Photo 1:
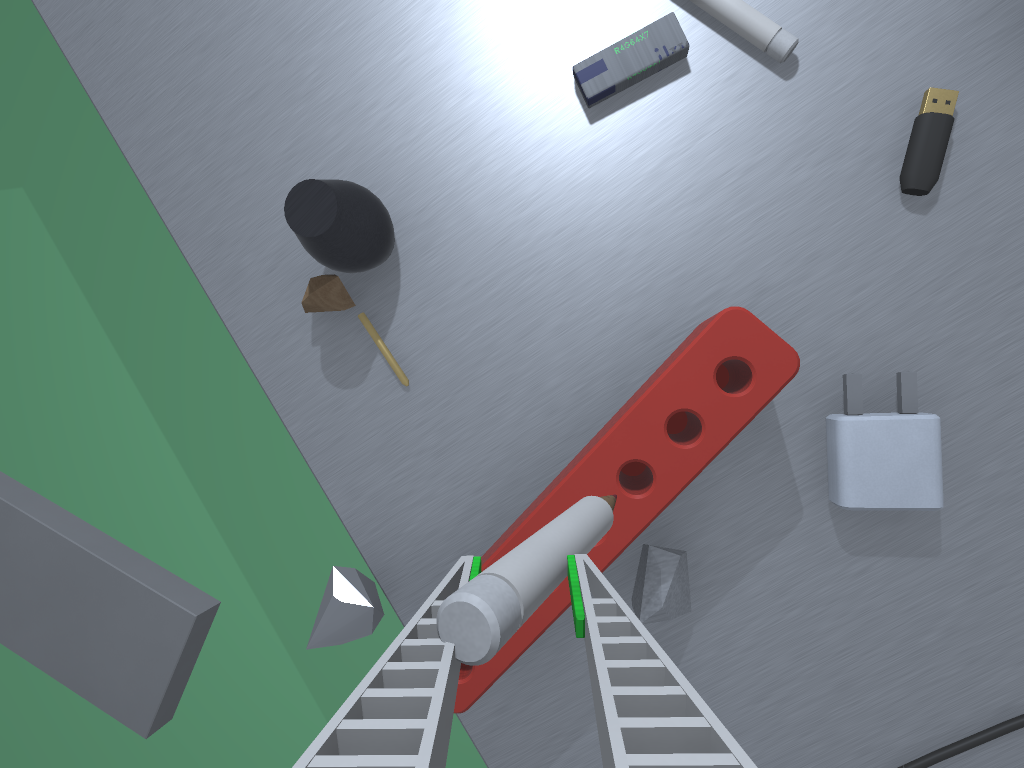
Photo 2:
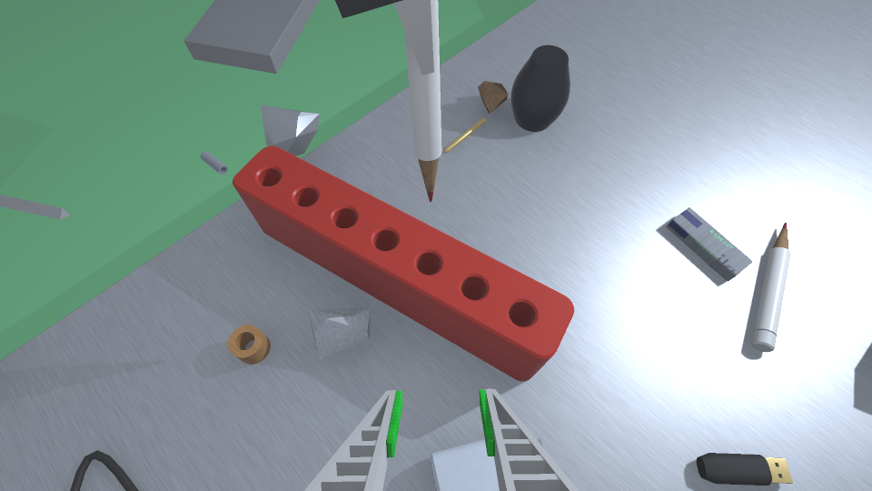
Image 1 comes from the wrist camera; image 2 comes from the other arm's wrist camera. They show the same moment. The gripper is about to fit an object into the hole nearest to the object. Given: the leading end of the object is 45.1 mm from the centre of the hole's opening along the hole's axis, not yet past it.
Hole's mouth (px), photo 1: (636, 479)
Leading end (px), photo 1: (615, 496)
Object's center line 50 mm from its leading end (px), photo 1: (567, 538)
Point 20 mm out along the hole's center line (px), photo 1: (638, 489)
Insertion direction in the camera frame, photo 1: [0.18, -0.01, 0.98]
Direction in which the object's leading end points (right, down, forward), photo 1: [0.40, -0.01, 0.92]
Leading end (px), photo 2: (430, 201)
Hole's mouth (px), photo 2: (428, 262)
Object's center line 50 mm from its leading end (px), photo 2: (425, 100)
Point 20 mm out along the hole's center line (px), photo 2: (428, 244)
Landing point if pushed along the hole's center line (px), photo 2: (430, 248)
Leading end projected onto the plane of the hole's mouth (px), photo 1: (614, 472)
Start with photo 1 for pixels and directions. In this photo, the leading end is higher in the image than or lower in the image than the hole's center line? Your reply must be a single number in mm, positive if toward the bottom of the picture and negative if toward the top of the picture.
-2.5
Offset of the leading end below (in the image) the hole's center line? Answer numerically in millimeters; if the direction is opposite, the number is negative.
-2.5
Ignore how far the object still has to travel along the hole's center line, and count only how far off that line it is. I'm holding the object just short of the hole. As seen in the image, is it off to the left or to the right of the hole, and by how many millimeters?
To the left, 8.5 mm
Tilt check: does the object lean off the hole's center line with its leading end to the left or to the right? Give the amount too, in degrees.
Right, 13°
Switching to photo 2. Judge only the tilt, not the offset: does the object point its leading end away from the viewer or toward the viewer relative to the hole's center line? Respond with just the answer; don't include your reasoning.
Toward
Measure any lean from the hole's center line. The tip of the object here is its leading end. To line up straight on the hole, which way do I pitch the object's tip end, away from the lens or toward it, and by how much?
Away from the lens, 13°
